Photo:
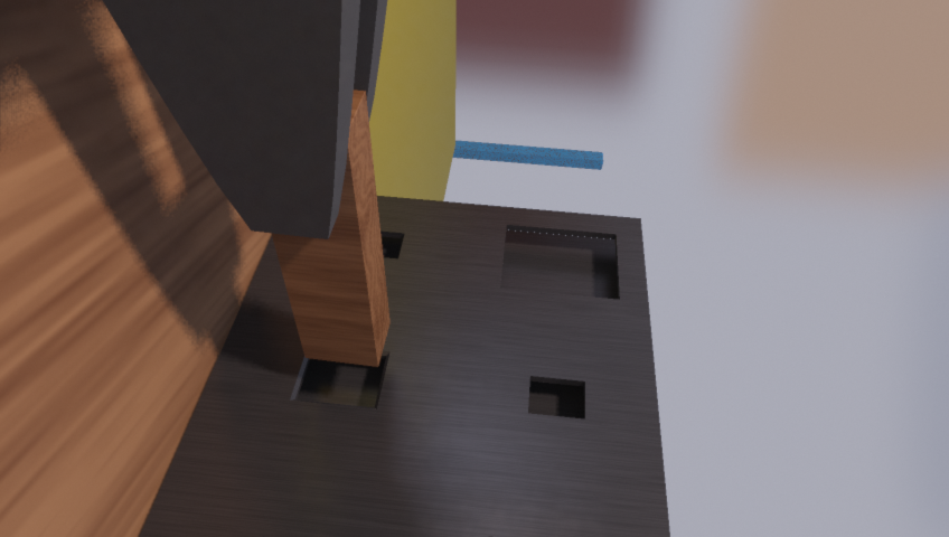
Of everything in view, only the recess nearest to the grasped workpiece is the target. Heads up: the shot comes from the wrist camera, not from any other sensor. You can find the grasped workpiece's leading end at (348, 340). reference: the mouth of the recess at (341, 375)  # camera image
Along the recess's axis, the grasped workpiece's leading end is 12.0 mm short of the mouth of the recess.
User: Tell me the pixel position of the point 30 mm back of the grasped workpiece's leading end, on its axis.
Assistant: (333, 258)
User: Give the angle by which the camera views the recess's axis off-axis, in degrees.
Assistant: 35 deg
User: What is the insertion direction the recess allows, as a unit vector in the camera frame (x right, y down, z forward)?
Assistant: [-0.02, 0.68, 0.74]
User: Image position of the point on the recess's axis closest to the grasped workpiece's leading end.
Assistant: (335, 348)
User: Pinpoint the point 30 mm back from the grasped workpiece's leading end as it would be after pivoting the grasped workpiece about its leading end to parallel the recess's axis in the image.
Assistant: (333, 258)
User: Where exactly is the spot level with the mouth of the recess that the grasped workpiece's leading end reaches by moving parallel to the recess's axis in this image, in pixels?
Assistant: (354, 367)
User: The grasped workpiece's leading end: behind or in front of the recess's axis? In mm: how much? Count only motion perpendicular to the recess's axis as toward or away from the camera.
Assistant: Behind, 2 mm
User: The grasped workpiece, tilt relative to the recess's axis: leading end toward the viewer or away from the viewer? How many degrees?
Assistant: 0 deg
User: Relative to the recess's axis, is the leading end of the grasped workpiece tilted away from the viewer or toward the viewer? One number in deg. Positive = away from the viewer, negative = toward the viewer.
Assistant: 0
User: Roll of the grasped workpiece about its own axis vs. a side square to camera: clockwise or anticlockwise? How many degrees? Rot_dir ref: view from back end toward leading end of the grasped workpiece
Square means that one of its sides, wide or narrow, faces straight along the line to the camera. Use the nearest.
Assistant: Clockwise, 23 deg
